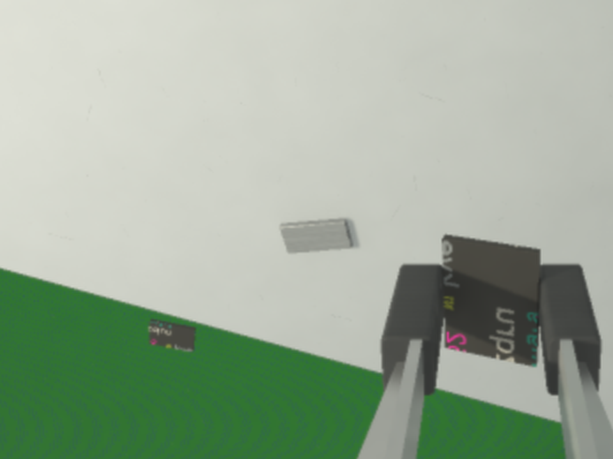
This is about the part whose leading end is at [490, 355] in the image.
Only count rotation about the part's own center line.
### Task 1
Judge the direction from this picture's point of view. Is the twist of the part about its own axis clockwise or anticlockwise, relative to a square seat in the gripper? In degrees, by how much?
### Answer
16° clockwise
